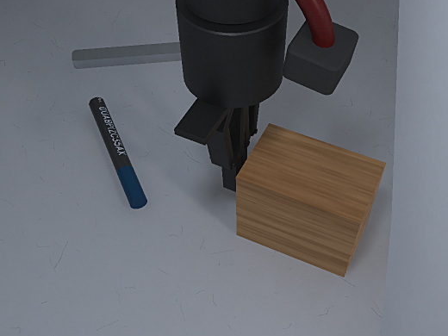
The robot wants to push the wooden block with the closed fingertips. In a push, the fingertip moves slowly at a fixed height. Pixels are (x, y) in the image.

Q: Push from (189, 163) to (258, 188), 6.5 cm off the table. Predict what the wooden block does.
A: It slides, and turns counterclockwise by about 5° (seen from above).
